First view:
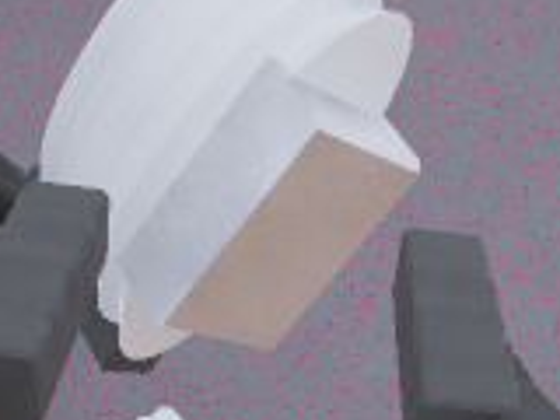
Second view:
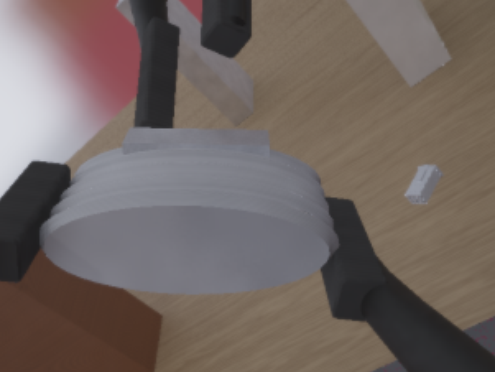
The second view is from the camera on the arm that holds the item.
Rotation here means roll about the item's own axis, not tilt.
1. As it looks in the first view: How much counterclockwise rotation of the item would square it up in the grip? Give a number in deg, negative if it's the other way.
7
